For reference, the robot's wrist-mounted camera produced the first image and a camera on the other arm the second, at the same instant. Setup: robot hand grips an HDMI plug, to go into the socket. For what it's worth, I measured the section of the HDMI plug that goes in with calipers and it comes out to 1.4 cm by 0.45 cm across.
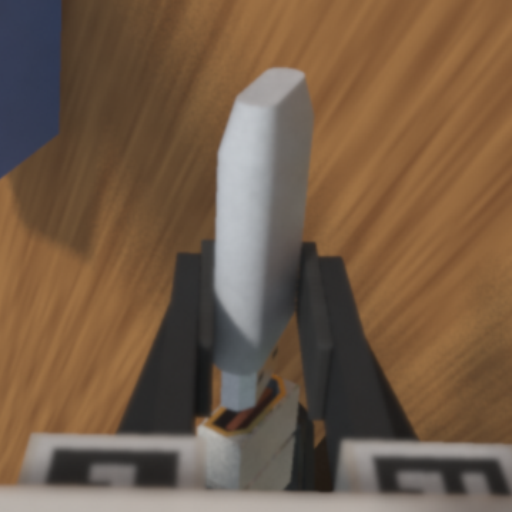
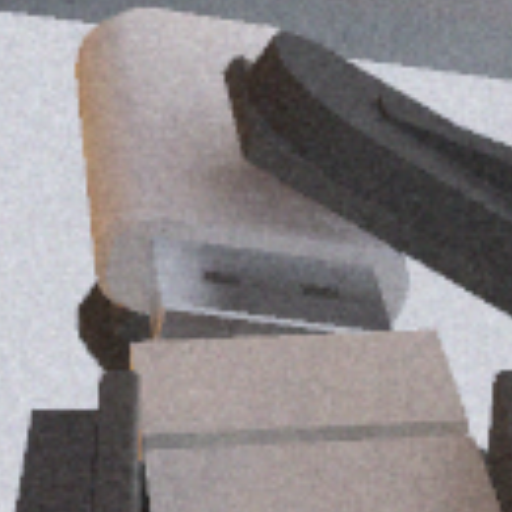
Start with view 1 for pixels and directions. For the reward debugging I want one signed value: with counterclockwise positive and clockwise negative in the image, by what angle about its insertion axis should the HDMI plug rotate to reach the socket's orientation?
-12°

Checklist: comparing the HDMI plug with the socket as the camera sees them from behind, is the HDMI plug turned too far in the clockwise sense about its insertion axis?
No

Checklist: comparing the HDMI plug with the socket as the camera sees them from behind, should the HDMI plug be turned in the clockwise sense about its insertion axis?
Yes
